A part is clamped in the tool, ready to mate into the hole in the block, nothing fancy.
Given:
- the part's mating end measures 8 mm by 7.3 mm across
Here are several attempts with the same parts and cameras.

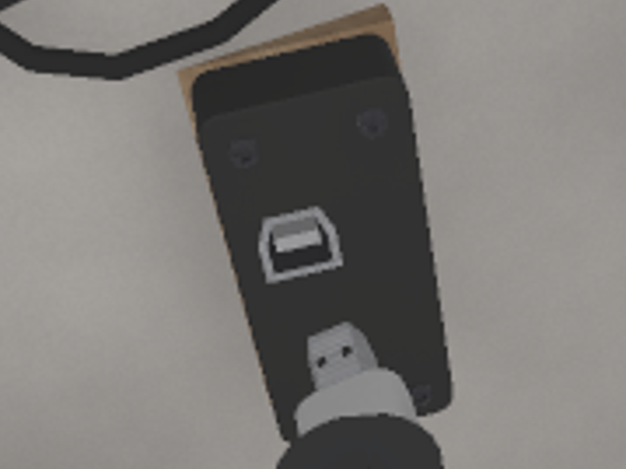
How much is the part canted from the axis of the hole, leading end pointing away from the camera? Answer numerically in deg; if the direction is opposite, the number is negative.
-2
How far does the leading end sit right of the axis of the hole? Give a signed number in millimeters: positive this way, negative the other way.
1.7
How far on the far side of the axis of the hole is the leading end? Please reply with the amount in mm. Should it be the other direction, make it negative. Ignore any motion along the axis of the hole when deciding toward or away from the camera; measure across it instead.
5.2
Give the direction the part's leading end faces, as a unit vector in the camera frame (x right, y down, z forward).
[-0.18, -0.69, 0.70]

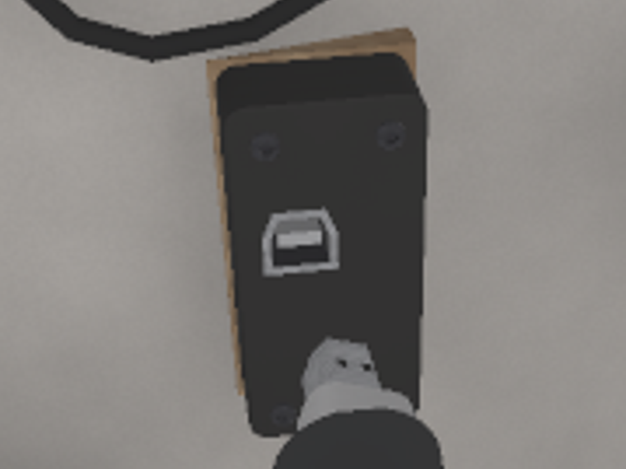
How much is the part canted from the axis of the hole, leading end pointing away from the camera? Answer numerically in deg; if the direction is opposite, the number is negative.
3
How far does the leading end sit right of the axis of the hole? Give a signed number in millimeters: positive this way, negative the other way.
1.0
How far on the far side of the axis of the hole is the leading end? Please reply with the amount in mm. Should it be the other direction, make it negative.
3.7
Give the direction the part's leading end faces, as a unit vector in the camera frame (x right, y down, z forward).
[-0.19, -0.63, 0.75]

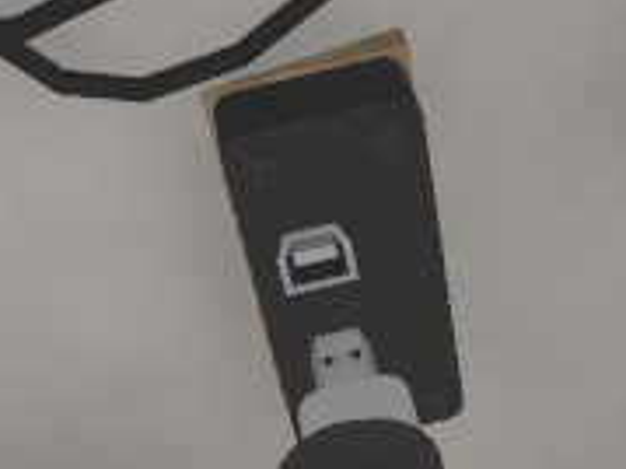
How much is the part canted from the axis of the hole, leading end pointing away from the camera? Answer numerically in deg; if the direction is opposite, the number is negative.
0
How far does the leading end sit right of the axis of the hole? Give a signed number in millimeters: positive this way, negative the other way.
0.0
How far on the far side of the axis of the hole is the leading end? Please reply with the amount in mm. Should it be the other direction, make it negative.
0.0
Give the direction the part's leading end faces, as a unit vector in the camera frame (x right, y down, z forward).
[-0.17, -0.67, 0.72]

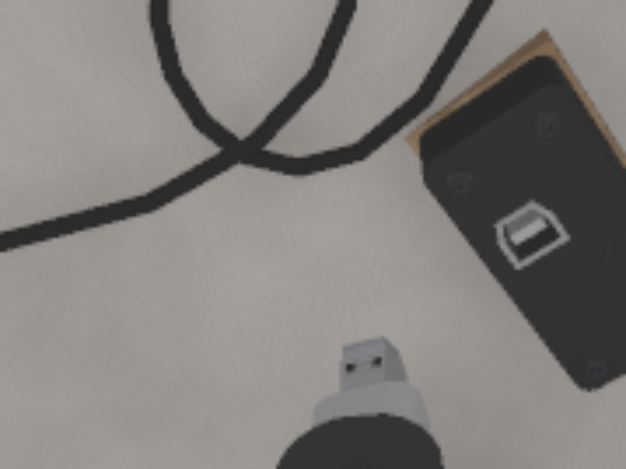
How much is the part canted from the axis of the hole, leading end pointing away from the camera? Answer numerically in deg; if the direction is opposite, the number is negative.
-1
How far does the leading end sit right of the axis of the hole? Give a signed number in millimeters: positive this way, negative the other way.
-26.4
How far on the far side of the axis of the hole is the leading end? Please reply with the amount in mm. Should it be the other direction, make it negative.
-18.5
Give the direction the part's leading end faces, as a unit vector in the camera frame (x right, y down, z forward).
[0.01, -0.65, 0.76]

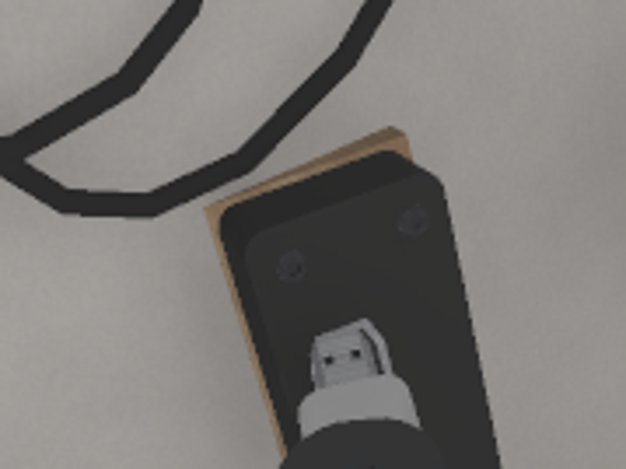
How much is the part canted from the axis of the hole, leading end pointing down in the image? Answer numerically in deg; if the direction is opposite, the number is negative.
-15
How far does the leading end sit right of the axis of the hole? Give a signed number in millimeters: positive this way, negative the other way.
-2.2
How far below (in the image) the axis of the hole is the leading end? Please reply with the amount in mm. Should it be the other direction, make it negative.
-2.5
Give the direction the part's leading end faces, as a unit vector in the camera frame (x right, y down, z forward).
[-0.17, -0.67, 0.72]
